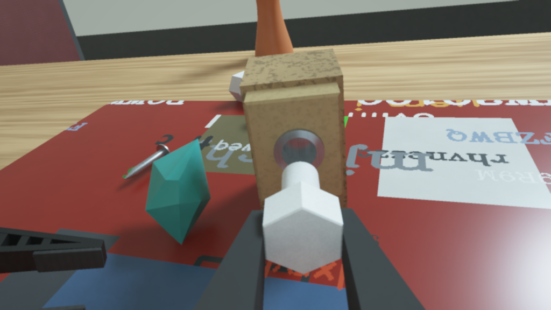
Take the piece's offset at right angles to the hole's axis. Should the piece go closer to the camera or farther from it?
Closer
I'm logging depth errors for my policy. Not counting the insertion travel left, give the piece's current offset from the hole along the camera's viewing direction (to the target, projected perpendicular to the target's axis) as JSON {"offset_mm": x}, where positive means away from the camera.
{"offset_mm": 2.4}
